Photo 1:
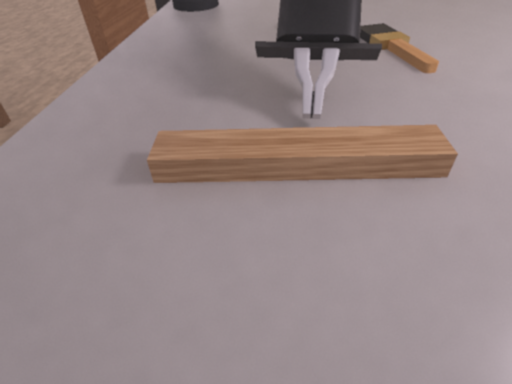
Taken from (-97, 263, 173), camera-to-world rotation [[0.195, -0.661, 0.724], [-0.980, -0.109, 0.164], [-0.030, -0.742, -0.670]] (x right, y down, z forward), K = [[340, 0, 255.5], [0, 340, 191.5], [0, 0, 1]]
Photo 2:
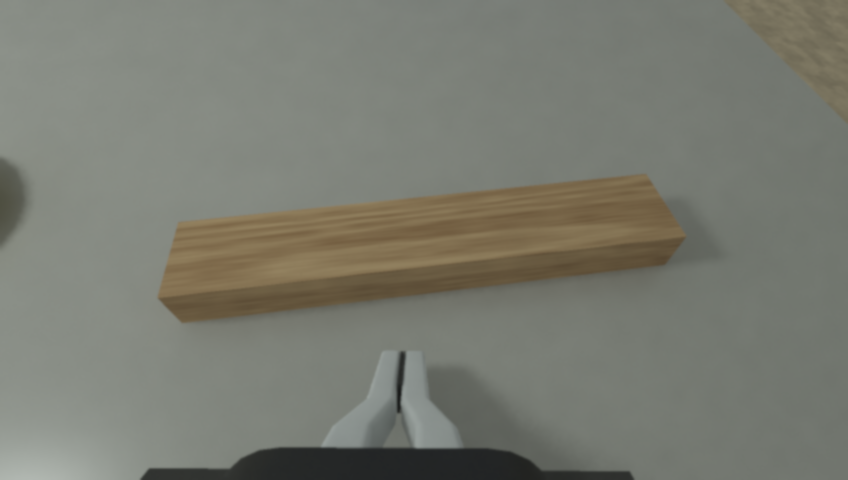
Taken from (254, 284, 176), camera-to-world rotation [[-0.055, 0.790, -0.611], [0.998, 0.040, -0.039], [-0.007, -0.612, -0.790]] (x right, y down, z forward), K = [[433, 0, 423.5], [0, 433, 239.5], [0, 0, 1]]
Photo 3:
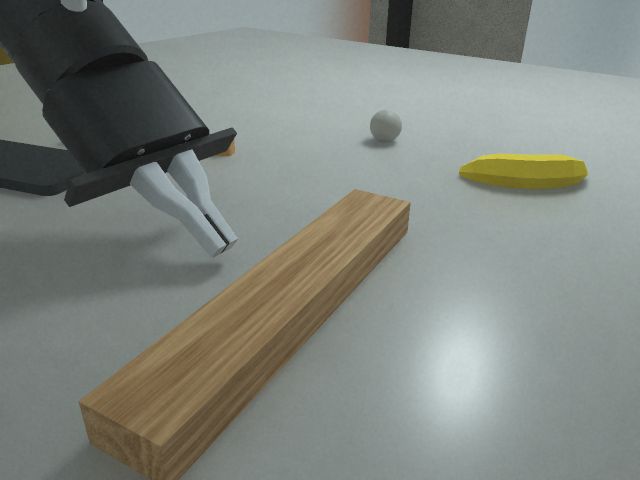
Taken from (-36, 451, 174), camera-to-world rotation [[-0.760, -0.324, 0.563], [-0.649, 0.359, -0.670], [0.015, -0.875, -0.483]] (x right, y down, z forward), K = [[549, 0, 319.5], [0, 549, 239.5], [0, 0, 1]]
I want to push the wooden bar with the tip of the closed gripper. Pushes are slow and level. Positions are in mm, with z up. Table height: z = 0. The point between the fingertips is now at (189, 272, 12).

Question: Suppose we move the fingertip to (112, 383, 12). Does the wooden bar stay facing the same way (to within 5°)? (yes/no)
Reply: no
